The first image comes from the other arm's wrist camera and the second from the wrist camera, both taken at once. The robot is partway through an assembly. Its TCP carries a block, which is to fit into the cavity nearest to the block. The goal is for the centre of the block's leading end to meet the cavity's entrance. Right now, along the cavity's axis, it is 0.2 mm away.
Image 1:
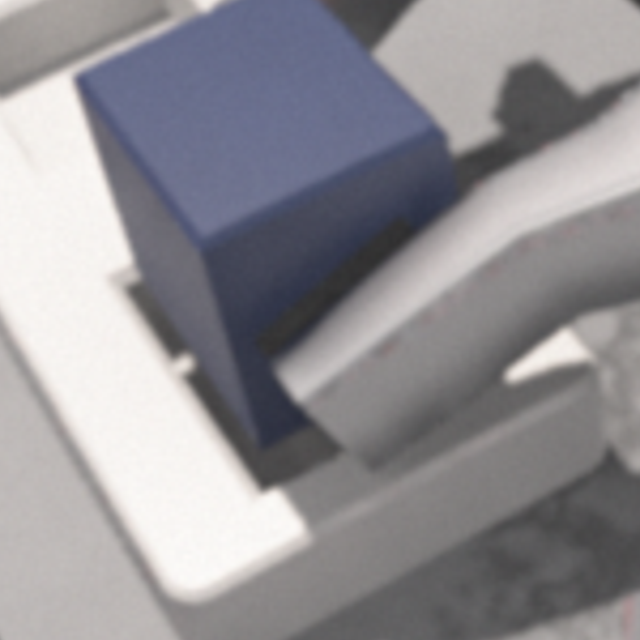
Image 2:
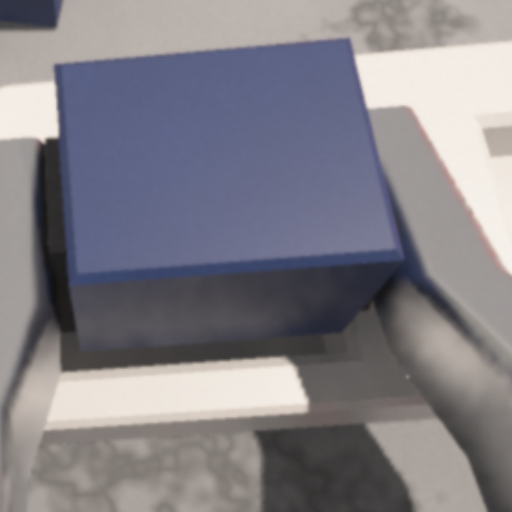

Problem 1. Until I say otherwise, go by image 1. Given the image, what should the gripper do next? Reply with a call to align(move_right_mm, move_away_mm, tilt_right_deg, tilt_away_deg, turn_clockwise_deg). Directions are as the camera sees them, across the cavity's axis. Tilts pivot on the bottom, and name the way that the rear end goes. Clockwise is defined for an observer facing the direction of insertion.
align(0.3, -1.2, 0, 0, 0)
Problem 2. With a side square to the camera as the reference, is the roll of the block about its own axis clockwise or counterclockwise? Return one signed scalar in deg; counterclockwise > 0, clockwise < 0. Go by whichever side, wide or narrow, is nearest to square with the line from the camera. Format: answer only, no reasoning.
+17
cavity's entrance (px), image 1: [305, 313]
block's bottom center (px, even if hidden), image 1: [301, 306]
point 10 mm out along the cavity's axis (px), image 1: [290, 254]
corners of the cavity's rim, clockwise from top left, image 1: [118, 278], [347, 165], [511, 353], [259, 487]
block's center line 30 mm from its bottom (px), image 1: [252, 115]
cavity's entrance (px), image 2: [187, 249]
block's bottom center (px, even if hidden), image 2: [196, 248]
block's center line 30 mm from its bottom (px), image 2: [215, 162]
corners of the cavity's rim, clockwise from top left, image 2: [44, 160], [306, 138], [350, 349], [57, 370]
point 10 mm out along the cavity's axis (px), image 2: [192, 224]
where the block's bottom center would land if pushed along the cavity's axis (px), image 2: [196, 248]
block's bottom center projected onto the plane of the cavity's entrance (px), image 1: [301, 307]
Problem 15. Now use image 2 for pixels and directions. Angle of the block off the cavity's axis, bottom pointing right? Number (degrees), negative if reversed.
0
